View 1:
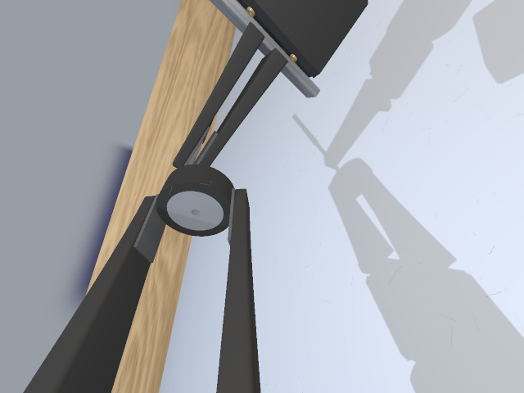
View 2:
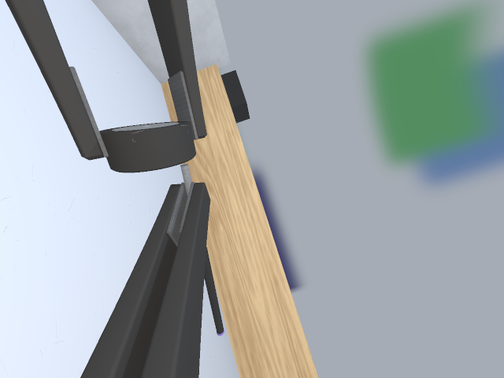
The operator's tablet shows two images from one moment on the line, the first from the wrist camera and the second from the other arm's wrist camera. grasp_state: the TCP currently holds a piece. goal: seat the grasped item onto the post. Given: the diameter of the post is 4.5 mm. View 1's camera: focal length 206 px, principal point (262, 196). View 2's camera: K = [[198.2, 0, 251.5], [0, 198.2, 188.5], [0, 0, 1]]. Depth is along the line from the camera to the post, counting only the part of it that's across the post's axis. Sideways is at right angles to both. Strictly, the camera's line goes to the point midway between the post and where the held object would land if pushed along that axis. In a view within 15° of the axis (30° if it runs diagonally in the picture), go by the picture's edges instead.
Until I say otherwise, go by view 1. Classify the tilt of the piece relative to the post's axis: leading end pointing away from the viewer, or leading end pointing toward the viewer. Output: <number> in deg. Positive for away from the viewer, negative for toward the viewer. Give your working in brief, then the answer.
Leading end at (201, 192)
10 mm back along its center line: (198, 203)
If it were straight, that would be at (198, 203)
The difference has a component of 0.0 px toward the viewer
At about 1.22 px/mm, that's 0.0 / 1.22 = 0.0 mm
Its rear end leans asin(0.0 / 10) = 0° that way
Final answer: 0
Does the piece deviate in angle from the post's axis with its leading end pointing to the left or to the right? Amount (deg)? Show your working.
Leading end at (201, 192)
10 mm back along its center line: (198, 203)
If it were straight, that would be at (198, 203)
The difference has a component of 0.0 px to the right
At about 1.74 px/mm, that's 0.0 / 1.74 = 0.0 mm
Its rear end leans asin(0.0 / 10) = 0° that way
Final answer: 0 deg
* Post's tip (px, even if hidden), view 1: (181, 183)
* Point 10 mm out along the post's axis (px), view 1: (177, 193)
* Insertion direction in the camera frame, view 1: [-0.03, -0.65, 0.76]
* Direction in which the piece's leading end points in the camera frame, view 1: [-0.03, -0.65, 0.76]
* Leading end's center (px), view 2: (156, 160)
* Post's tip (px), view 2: (184, 165)
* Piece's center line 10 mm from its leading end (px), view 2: (151, 141)
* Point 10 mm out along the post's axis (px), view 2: (180, 148)
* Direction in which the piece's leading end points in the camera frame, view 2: [0.07, 0.91, 0.40]
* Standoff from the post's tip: 5.4 mm
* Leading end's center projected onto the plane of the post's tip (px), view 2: (159, 169)
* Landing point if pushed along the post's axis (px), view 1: (203, 187)
